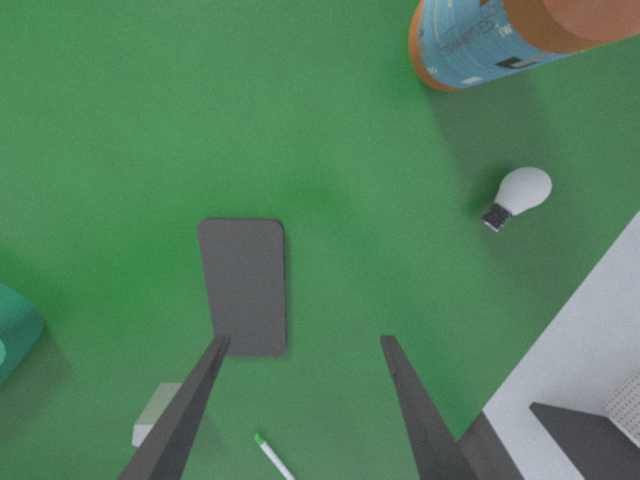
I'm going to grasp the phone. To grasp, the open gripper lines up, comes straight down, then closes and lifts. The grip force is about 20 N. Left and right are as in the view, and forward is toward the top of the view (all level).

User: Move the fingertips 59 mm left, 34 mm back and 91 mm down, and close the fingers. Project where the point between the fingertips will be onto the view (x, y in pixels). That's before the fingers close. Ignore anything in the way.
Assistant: [246, 295]

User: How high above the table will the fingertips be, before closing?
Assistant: 3 mm

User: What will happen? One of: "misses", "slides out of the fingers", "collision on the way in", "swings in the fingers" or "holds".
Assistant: holds
